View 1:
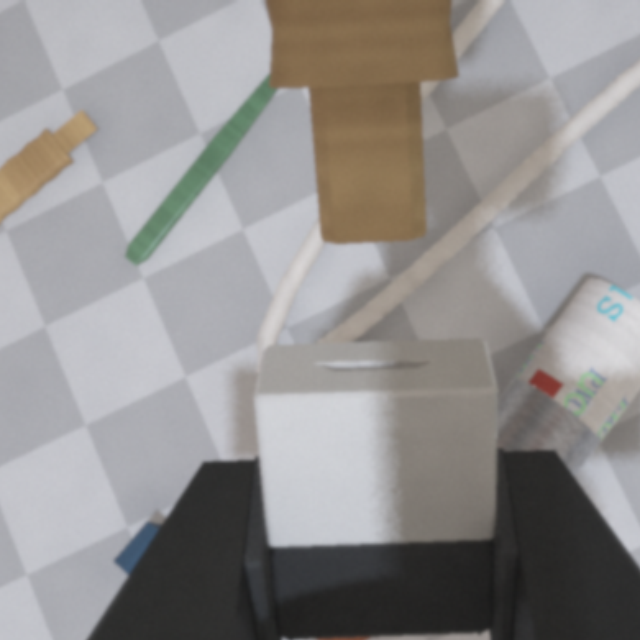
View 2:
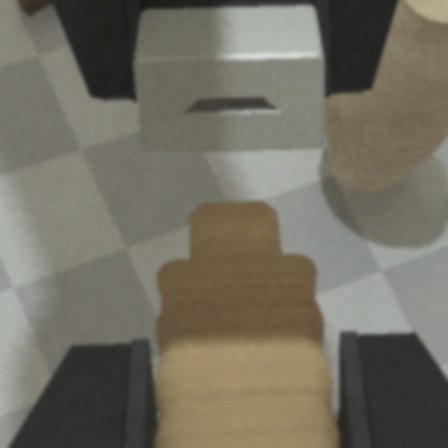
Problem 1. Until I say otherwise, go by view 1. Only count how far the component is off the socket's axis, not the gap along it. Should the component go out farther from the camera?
No
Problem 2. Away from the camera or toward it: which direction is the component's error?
Away from the camera.
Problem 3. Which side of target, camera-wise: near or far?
Far.
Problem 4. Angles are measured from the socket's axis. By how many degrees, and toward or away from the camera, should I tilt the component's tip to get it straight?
3 degrees, away from the camera.
